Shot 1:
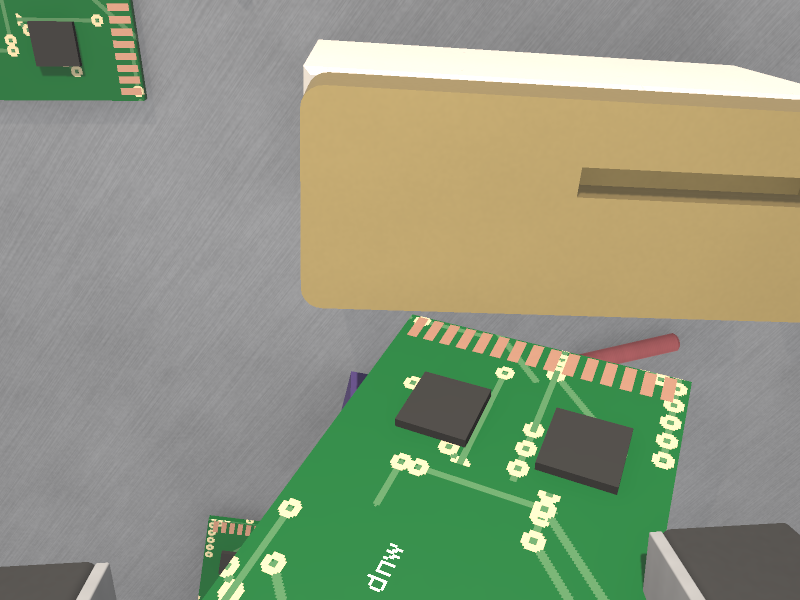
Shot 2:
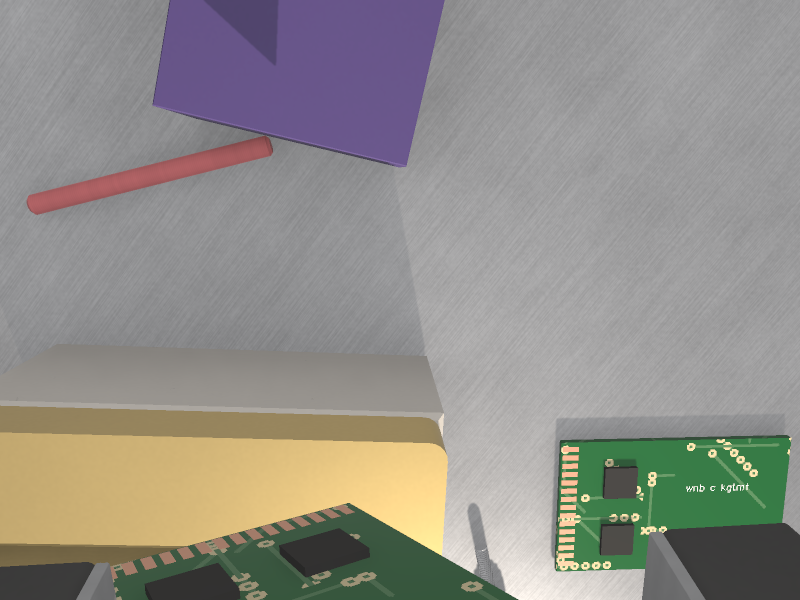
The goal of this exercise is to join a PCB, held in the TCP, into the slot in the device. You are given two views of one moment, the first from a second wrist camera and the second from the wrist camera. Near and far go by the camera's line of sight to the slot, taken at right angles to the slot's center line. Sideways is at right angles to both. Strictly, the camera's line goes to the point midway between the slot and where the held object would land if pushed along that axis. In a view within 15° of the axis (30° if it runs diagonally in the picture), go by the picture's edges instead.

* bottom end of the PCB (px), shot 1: (541, 349)
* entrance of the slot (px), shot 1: (705, 188)
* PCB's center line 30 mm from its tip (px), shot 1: (438, 575)
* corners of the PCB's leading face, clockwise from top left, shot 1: (413, 313), (692, 380), (689, 392), (413, 323)
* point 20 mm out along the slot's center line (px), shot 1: (793, 245)
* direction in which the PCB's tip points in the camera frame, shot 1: [0.42, -0.54, 0.73]
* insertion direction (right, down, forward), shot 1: [-0.06, -0.44, 0.90]
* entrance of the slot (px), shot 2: (91, 556)
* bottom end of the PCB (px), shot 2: (231, 540)
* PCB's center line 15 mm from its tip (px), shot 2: (274, 584)
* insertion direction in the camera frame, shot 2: [-0.05, -0.18, 0.98]
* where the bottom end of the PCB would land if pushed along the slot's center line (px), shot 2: (256, 472)
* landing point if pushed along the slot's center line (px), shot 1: (508, 280)

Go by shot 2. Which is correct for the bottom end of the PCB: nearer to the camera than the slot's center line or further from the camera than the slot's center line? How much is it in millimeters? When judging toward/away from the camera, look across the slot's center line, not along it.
nearer, 23.9 mm

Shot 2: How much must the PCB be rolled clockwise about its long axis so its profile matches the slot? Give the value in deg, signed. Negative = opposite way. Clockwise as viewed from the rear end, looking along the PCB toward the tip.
+4

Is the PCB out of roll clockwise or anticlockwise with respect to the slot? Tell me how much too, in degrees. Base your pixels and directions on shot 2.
anticlockwise, 4°

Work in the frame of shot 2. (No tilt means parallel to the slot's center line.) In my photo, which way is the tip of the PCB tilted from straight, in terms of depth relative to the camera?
Away from the camera

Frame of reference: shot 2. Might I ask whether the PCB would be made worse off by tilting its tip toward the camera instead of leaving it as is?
No

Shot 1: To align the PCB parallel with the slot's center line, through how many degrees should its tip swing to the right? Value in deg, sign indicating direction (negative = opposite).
-28

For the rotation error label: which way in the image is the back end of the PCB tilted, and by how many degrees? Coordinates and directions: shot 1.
Left, 28°
